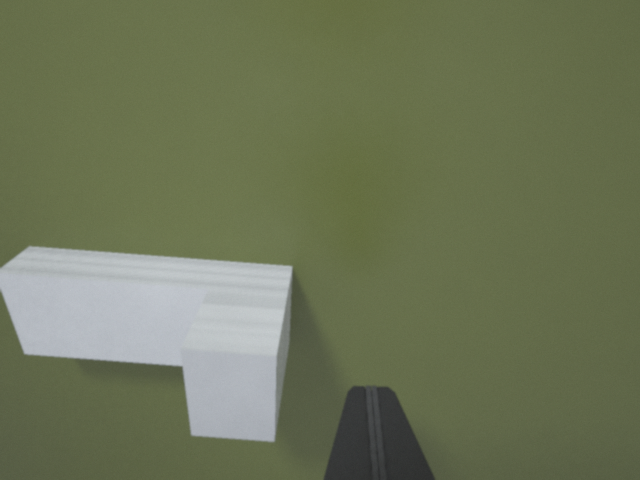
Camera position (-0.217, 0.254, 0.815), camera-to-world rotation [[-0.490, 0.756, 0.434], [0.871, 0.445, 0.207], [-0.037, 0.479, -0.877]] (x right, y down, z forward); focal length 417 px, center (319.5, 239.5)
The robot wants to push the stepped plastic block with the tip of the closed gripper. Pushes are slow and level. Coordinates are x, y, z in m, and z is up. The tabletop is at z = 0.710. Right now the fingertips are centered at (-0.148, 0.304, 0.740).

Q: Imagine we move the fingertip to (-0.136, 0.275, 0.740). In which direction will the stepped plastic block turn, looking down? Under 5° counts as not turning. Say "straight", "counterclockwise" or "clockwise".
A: straight

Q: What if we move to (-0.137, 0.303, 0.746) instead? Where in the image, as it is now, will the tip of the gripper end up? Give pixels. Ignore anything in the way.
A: (343, 435)
